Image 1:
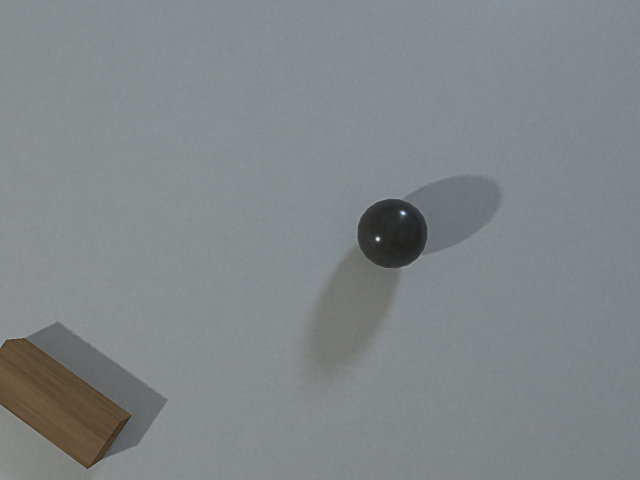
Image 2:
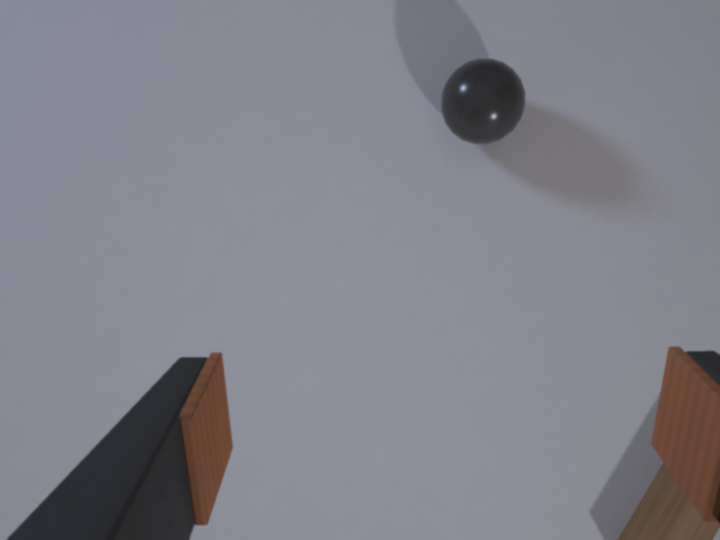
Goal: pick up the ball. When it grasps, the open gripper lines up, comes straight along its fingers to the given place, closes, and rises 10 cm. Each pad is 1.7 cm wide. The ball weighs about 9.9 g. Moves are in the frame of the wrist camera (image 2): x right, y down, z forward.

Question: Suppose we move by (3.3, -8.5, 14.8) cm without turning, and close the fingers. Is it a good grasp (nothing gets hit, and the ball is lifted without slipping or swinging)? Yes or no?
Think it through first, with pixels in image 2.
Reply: Open fingertips: (394, 101) and (556, 98)
Their height above the table: 1.1 cm
Way in: clear.
The fingers overlap it by 2.2 cm from their tips.
Width at the pads: 3.1 cm
Once gripped, the pads press on it head-on.
Weight: about 9.9 g
Center of mass: (482, 102)
The pads can hold that.
Answer: Yes

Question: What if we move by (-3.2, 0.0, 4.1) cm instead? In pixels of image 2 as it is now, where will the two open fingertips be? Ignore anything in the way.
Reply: (121, 359) and (414, 356)
